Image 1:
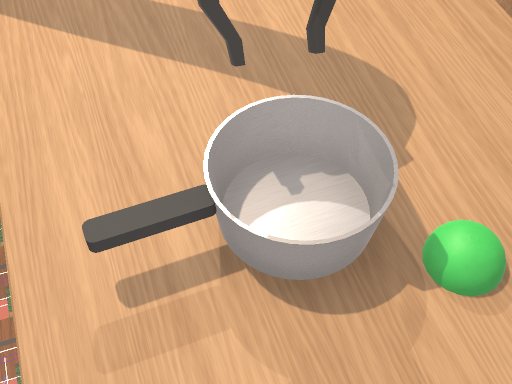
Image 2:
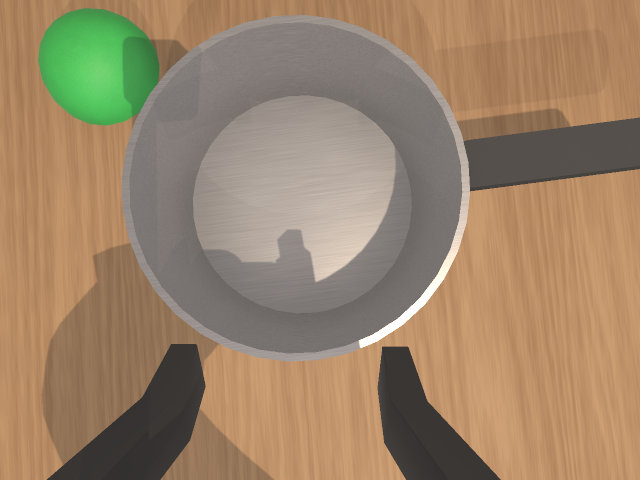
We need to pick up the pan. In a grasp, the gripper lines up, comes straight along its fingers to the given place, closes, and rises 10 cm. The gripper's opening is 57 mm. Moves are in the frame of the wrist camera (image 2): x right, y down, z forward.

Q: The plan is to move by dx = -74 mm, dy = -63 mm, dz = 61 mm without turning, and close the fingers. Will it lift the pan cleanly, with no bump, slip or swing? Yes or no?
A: No

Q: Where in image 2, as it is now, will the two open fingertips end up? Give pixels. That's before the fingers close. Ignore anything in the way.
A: [77, 191] and [201, 192]
